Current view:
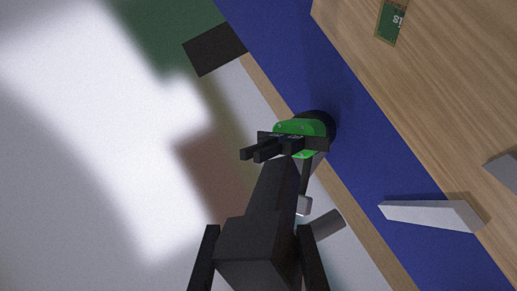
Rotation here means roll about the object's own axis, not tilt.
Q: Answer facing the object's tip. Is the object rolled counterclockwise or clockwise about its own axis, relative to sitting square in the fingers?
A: Clockwise

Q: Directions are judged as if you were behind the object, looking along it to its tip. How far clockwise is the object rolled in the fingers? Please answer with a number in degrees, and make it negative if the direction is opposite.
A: -27

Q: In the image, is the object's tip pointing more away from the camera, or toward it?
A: Away
